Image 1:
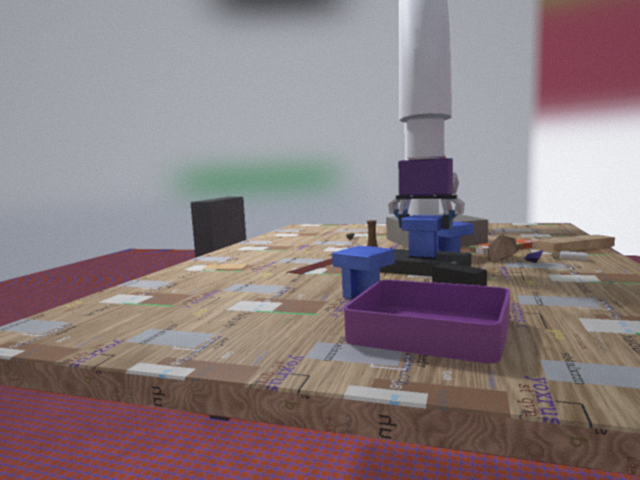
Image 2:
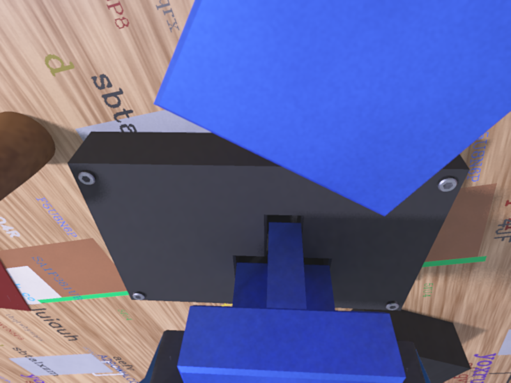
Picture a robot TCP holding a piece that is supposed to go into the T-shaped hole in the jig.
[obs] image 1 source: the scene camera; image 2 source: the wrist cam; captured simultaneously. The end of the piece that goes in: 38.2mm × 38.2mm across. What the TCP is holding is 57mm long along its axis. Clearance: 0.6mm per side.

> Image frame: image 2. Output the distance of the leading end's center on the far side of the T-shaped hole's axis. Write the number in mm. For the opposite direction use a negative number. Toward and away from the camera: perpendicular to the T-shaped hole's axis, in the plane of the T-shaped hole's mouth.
0
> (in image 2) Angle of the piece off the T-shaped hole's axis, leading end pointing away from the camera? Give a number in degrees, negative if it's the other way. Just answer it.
0
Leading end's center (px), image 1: x=425, y=254
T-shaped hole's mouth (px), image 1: x=425, y=255
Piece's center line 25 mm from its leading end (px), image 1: x=425, y=238
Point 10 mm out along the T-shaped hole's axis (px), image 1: x=424, y=249
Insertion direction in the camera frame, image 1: [0.05, 0.99, 0.15]
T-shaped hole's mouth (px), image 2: x=282, y=250
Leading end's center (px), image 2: x=283, y=253
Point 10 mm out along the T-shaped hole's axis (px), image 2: x=282, y=270
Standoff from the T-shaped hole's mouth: 2 mm
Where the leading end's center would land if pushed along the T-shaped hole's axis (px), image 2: x=283, y=250
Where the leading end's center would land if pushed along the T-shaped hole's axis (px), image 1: x=425, y=255
